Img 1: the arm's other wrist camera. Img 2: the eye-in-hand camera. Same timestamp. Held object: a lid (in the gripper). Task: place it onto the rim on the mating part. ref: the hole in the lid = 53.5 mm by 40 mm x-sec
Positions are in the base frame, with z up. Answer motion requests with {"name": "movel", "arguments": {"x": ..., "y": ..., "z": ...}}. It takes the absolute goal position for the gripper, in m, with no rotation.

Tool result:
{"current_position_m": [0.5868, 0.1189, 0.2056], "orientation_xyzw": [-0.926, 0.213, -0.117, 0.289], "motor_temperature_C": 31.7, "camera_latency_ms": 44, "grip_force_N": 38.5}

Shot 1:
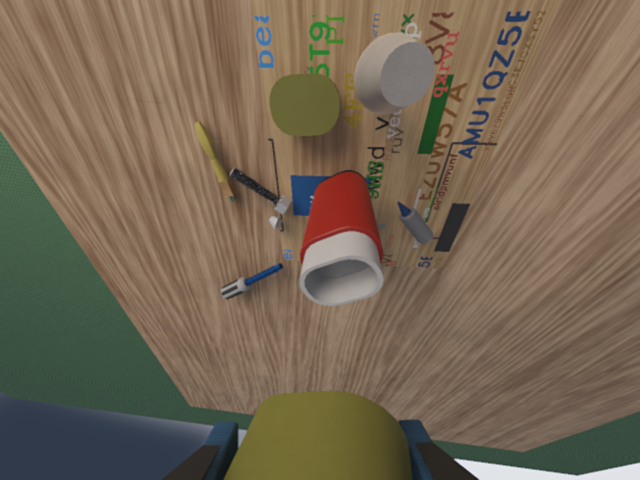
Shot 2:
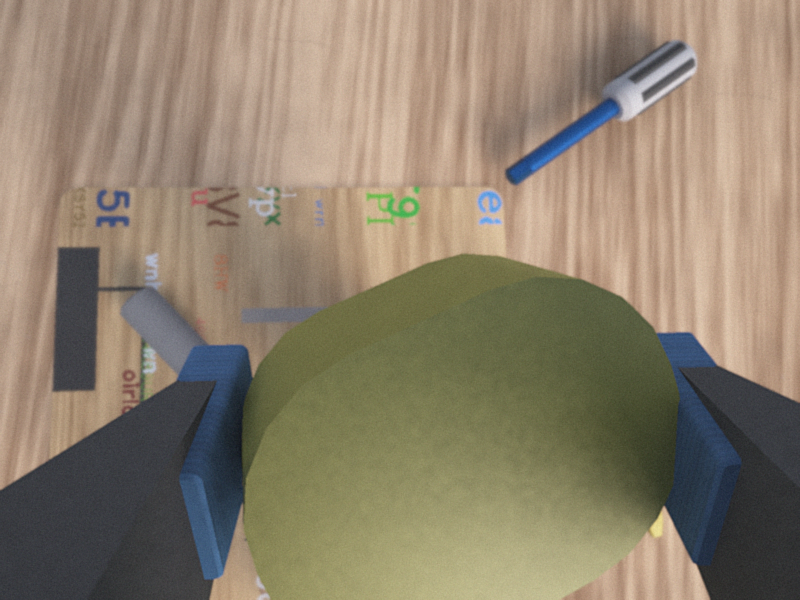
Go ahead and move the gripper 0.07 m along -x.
{"name": "movel", "arguments": {"x": 0.5168, "y": 0.1189, "z": 0.2056}}
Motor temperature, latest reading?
31.7 C
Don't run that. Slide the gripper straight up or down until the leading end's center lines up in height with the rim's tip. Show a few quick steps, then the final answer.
Now at [0.5868, 0.1189, 0.2056]
Move by [0.0000, 0.0000, -0.0723]
x: 0.5868 + 0.0000 = 0.5868
y: 0.1189 + 0.0000 = 0.1189
z: 0.2056 - 0.0723 = 0.1333
Answer: {"name": "movel", "arguments": {"x": 0.5868, "y": 0.1189, "z": 0.1333}}
